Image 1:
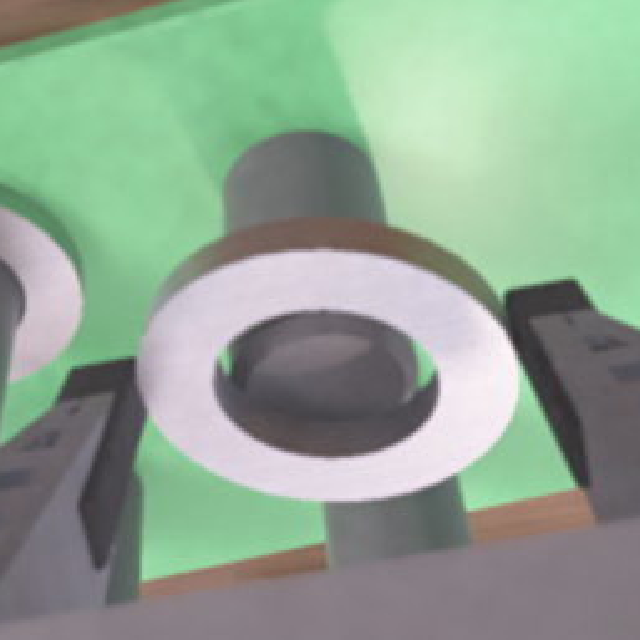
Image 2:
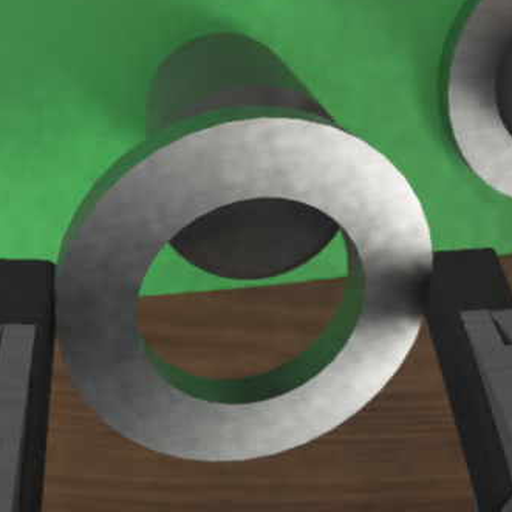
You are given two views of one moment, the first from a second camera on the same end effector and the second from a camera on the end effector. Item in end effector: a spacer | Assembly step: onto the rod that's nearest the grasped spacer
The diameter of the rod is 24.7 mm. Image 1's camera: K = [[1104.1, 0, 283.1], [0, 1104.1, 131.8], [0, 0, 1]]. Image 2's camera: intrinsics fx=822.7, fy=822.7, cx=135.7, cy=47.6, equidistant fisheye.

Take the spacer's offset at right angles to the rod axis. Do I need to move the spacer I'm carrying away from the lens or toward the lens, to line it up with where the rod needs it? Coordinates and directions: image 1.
I need to move it away from the lens.

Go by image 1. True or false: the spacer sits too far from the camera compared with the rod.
False

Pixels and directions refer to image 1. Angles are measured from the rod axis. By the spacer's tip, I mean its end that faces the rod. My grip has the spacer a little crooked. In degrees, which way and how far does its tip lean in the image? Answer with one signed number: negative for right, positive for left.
-7°
